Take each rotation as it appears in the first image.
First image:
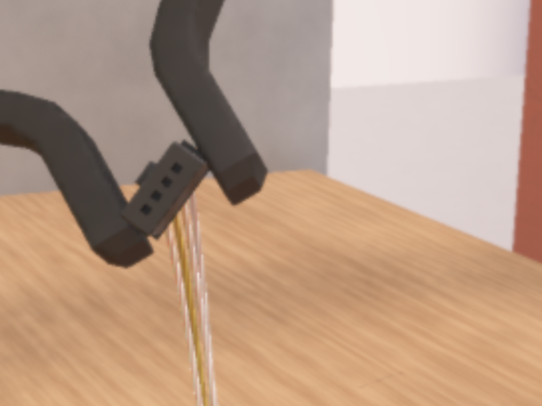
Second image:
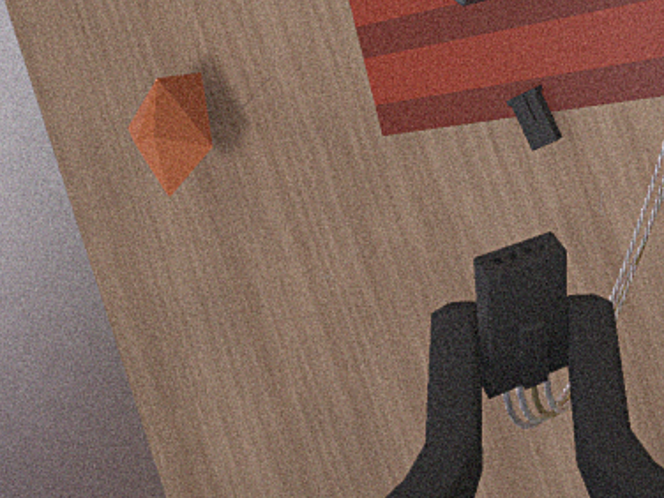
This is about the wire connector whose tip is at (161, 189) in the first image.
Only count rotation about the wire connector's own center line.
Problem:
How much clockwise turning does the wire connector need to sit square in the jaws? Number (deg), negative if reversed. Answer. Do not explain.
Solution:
23.1
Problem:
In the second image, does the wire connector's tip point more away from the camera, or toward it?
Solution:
toward
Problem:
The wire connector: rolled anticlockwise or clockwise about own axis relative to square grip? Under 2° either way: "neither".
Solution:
anticlockwise
